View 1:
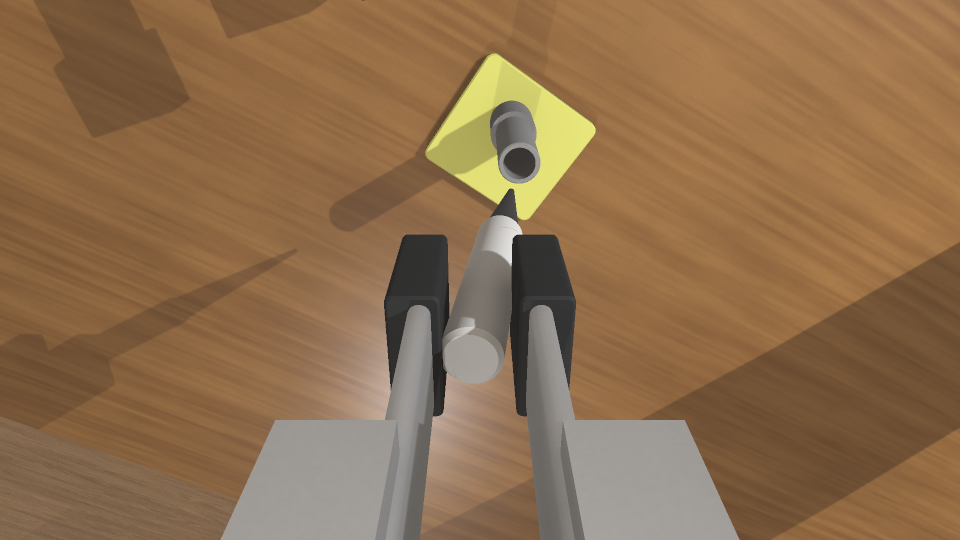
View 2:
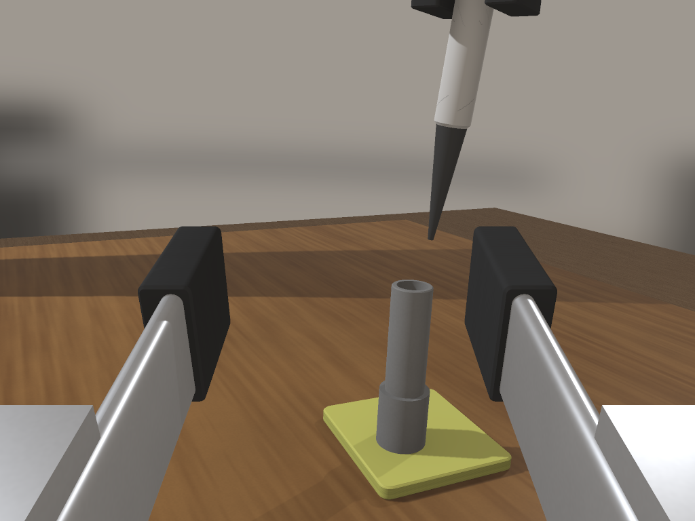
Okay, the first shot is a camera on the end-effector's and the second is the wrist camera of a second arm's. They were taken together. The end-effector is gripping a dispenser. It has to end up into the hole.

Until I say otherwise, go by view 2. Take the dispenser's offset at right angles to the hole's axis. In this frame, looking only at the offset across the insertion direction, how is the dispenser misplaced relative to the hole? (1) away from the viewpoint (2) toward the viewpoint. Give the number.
1
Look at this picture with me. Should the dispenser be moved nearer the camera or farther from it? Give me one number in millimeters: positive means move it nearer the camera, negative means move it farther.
+3 mm
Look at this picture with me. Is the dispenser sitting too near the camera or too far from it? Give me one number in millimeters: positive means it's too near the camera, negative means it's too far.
-3 mm
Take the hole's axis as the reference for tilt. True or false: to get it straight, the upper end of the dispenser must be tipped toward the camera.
False
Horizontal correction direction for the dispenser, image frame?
left
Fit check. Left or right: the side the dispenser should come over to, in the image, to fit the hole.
Left
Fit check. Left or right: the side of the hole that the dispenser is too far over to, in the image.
Right
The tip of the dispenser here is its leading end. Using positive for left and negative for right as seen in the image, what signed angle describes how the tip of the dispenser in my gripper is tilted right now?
5°
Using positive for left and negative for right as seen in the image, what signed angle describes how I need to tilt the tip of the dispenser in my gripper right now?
-5°
